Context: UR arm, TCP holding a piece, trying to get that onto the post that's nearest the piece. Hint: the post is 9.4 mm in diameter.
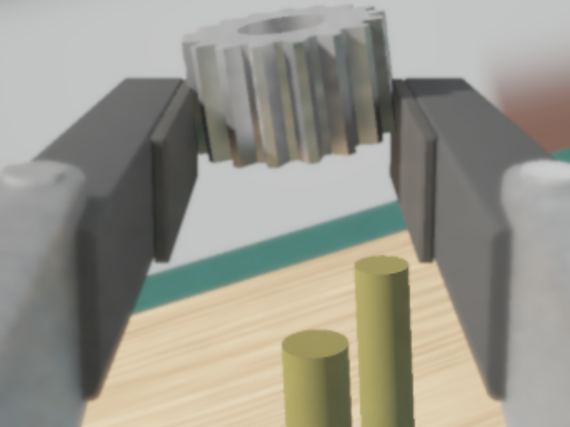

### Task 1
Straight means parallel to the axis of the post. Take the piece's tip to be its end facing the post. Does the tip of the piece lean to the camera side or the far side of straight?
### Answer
It leans to the far side, by 5.2°.
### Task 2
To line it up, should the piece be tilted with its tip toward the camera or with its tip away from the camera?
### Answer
Tilt it 5.2° with its tip toward the camera.
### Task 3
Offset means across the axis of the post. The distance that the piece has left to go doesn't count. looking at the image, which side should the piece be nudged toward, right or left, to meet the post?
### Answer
right
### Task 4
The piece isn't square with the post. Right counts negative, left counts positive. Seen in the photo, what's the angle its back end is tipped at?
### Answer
4.8°
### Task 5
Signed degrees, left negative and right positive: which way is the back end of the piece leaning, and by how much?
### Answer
-4.8°
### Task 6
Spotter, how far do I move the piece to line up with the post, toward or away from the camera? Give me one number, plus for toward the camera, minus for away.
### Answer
-6.1 mm
